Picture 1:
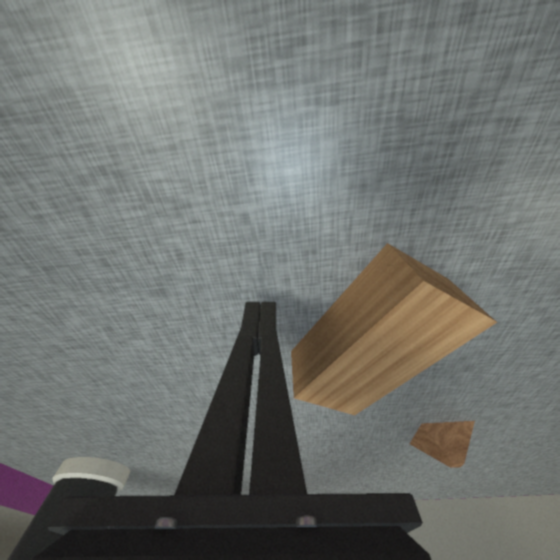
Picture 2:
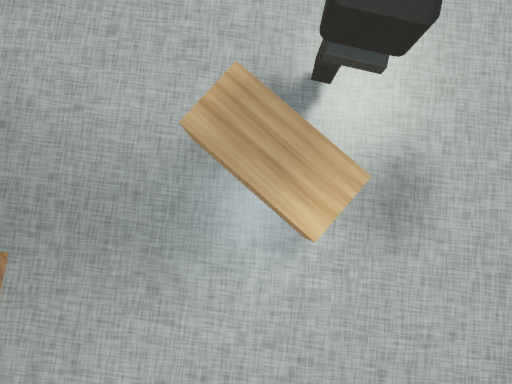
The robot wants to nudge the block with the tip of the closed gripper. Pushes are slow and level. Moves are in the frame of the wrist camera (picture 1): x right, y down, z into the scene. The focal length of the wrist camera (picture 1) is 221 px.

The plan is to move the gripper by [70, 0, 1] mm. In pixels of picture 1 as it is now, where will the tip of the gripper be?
[376, 309]

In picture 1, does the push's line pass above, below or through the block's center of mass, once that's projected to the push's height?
Above it

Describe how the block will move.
It slides, and turns clockwise by about 25° (seen from above).
